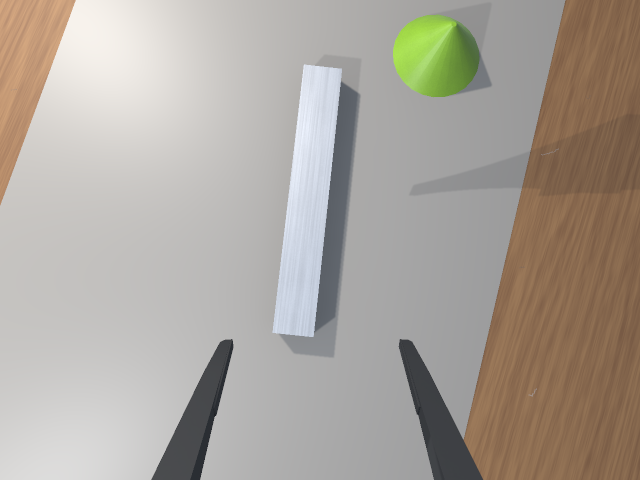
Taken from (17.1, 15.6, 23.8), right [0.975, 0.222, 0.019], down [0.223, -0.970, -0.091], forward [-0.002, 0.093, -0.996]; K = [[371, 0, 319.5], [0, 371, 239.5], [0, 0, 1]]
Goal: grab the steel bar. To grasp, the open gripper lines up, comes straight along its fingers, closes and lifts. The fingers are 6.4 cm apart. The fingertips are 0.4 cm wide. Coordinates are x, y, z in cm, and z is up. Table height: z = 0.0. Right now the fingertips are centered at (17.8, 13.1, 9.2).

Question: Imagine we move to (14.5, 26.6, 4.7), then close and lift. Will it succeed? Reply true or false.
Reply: false

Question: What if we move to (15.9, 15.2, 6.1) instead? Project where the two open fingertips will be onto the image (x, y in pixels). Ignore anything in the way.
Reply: (219, 276) and (354, 276)

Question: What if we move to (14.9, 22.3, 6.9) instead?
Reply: (231, 123) and (367, 125)

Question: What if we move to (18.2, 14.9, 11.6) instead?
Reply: (242, 303) and (438, 303)

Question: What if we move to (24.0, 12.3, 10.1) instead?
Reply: (390, 407) and (566, 406)
